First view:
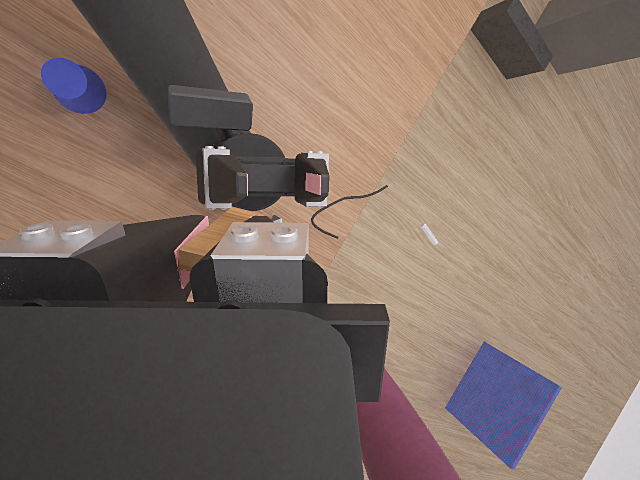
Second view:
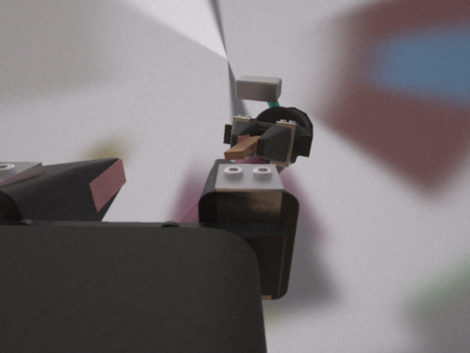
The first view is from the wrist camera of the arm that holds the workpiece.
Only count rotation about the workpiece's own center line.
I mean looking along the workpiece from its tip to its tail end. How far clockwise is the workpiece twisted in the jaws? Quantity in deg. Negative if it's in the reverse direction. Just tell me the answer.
-14
